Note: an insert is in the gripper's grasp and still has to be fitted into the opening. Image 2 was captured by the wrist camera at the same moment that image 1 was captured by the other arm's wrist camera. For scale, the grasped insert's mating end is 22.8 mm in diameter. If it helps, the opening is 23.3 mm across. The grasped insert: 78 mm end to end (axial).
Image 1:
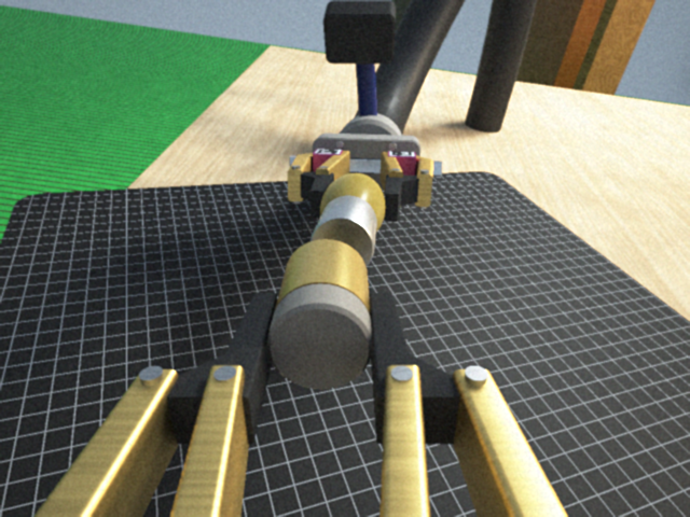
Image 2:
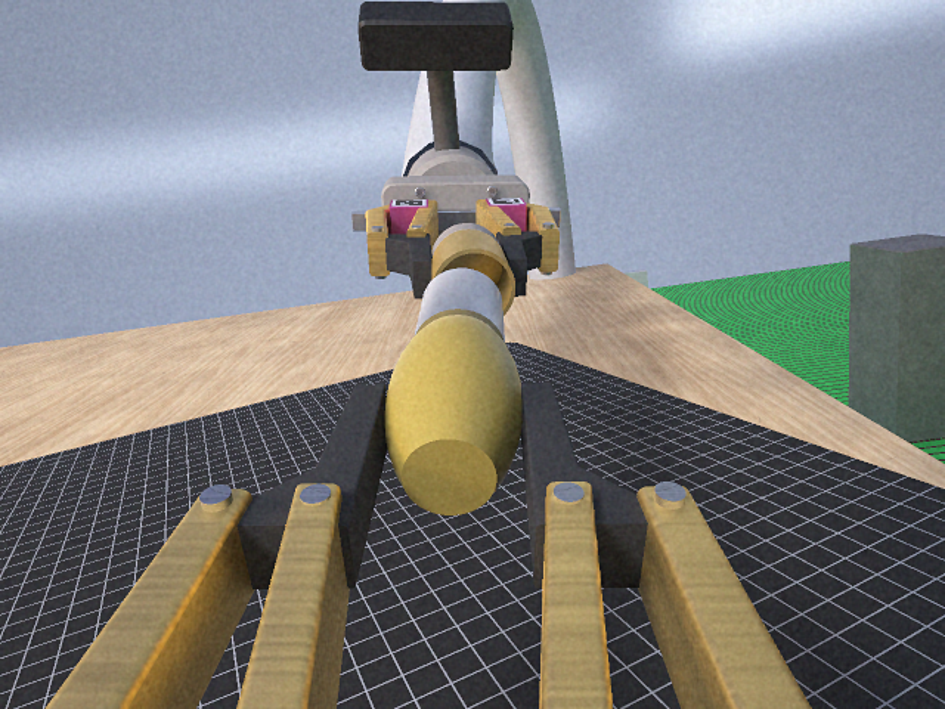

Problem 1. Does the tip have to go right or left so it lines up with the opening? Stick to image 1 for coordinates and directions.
left

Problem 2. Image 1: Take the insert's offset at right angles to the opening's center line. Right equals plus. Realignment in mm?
-4.5 mm

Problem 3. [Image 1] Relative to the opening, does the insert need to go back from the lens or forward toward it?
Back from the lens, 1.9 mm.

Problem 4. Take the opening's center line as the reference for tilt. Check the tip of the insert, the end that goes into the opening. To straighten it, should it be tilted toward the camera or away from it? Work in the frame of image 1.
Away from it

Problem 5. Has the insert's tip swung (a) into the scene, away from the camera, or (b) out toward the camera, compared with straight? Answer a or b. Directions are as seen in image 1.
b

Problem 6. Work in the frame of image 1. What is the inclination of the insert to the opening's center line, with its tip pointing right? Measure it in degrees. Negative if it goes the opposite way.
-5

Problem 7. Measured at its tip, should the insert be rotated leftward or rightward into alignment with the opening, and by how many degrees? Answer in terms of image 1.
Rightward, 5°

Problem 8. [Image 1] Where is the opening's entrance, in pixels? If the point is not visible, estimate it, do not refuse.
[326, 276]

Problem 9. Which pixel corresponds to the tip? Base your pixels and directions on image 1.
[341, 247]

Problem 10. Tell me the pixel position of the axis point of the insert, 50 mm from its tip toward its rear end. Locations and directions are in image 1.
[352, 208]

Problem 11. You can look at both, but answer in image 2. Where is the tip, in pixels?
[462, 304]

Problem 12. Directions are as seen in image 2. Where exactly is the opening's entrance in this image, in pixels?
[474, 289]

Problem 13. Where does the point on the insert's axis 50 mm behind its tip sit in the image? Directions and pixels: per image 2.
[455, 396]

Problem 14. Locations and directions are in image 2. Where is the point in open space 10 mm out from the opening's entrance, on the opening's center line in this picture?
[476, 300]

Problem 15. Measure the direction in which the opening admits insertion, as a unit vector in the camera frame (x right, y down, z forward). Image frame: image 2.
[-0.08, -0.40, 0.91]

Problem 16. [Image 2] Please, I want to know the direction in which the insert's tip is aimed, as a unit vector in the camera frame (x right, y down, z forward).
[0.01, -0.47, 0.88]

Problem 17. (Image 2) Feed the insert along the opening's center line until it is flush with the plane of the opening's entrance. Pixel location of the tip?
[459, 285]

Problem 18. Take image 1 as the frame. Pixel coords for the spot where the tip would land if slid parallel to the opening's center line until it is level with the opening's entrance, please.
[340, 272]

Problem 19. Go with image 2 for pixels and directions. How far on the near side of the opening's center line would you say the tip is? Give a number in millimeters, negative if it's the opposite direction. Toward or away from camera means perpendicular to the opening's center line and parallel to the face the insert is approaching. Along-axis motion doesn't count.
2.4

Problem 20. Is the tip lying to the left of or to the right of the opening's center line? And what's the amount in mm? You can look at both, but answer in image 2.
left, 4.3 mm

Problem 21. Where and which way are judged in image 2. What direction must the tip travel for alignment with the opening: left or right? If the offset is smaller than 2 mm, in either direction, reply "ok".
right
